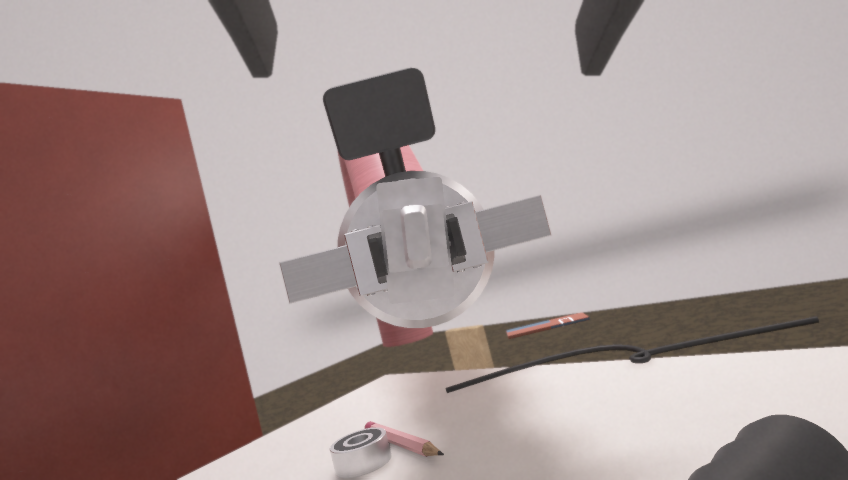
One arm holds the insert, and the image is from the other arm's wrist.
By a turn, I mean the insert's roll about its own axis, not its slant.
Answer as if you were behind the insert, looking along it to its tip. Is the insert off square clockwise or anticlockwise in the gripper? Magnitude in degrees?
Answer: anticlockwise, 8.1 degrees

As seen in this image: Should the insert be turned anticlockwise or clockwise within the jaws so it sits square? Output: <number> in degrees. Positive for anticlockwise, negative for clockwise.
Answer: 8.1

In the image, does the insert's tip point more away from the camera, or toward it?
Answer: toward

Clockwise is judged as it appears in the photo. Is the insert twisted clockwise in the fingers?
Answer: yes
